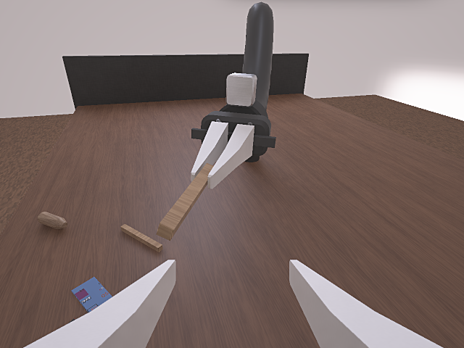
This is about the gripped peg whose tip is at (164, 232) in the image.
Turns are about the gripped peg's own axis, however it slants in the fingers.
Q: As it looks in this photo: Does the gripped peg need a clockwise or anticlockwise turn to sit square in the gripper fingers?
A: Anticlockwise
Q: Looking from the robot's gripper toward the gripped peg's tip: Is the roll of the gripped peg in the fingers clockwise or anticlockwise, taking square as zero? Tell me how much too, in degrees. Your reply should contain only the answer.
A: Anticlockwise, 18°
